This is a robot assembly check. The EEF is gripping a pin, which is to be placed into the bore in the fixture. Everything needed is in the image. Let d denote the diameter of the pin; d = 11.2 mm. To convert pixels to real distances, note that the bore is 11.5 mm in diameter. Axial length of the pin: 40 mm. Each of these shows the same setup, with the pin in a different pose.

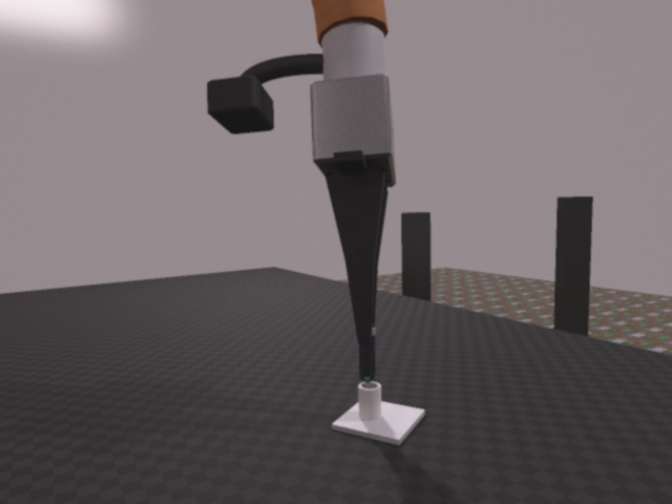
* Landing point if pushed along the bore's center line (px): x=367, y=382

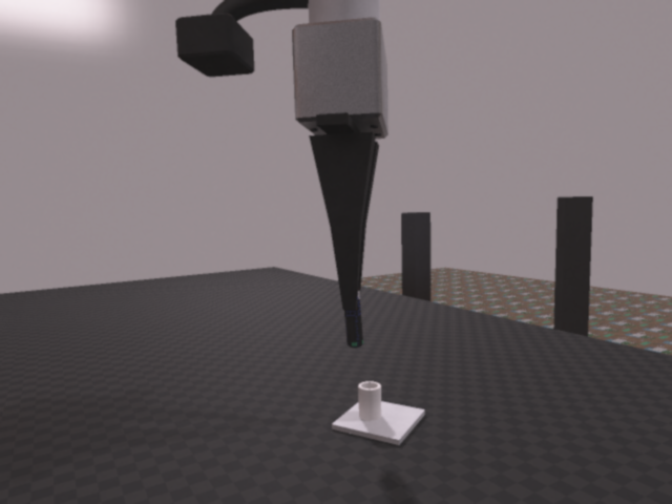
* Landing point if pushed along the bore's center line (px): x=356, y=385

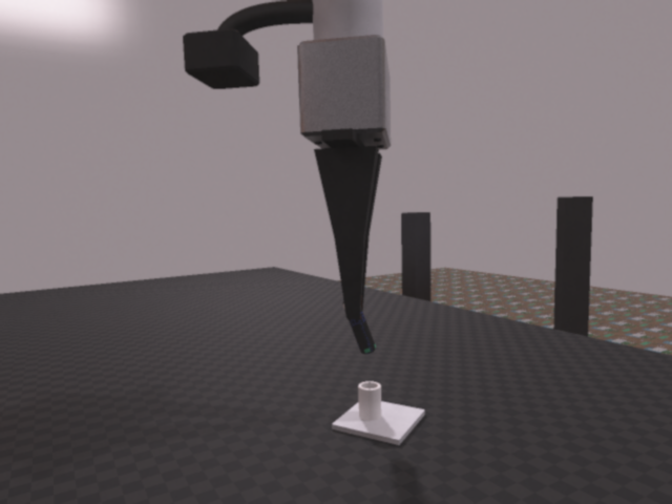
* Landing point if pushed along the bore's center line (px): x=369, y=382

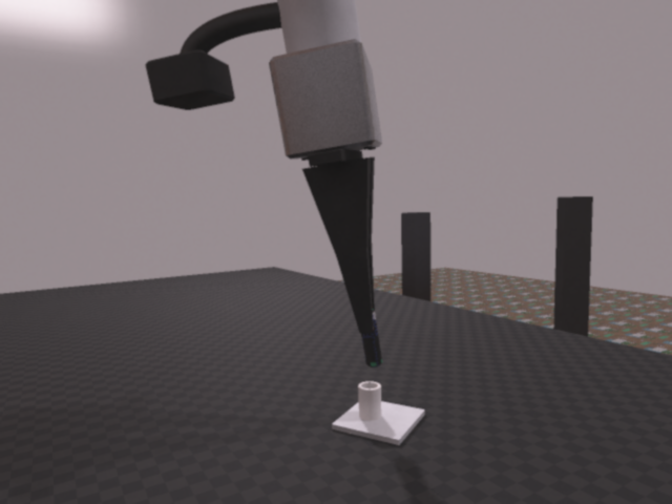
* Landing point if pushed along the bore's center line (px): x=375, y=386

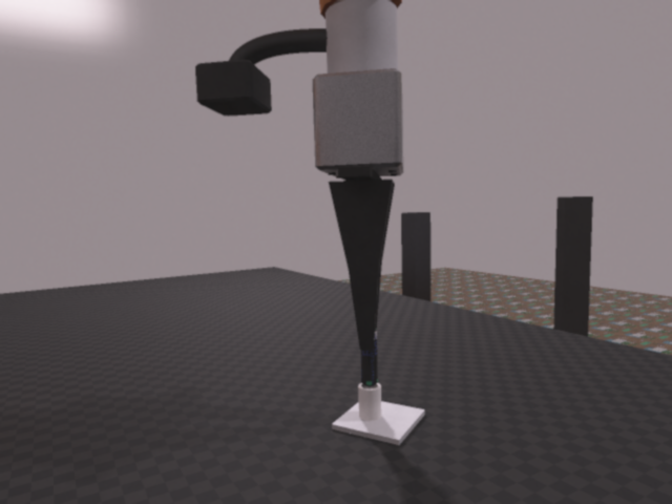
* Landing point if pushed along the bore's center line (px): x=369, y=385

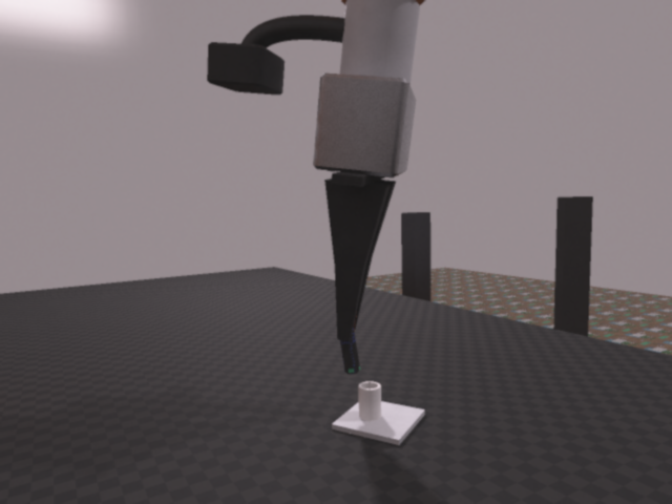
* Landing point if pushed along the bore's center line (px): x=353, y=379
